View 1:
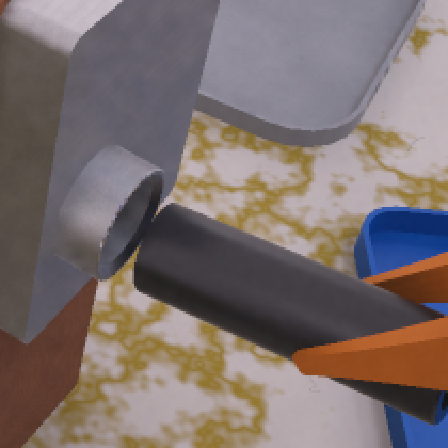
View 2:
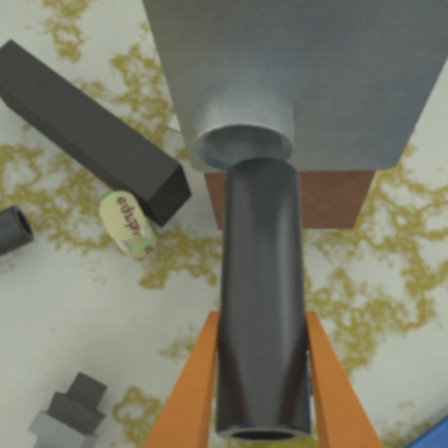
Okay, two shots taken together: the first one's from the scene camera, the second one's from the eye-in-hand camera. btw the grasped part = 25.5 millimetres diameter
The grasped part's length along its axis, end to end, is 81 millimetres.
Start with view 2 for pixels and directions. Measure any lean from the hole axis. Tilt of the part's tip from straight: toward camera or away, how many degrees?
Away, 9°
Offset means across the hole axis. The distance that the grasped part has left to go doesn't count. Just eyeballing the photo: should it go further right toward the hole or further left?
It should go further left.
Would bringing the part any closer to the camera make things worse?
No
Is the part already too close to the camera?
No
